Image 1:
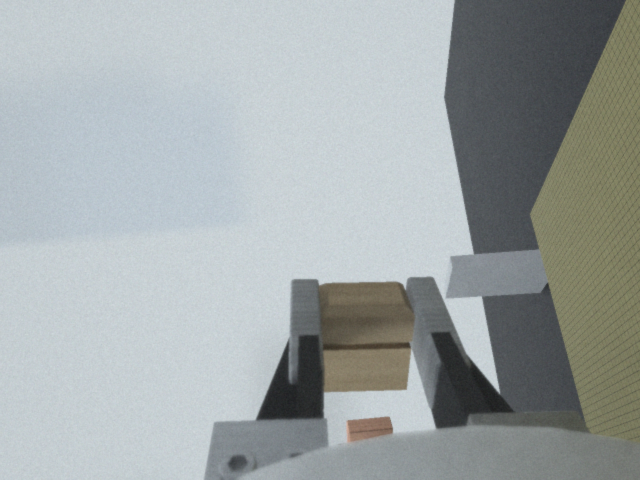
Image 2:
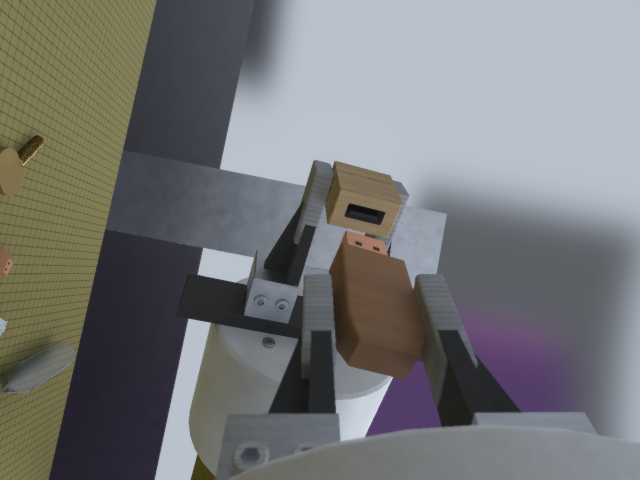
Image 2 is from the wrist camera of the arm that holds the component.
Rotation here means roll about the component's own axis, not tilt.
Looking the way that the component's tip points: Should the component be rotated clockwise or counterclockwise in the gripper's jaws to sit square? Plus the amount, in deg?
Counterclockwise, 19 degrees
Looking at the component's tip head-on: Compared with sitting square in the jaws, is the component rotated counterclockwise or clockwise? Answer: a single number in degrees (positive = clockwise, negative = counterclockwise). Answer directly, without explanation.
-19
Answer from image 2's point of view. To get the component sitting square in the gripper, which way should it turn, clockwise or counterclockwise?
Counterclockwise
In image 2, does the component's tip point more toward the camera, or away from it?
Away
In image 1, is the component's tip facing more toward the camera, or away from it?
Toward
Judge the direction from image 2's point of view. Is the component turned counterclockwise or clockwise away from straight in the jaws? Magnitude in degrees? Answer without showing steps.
Clockwise, 19 degrees
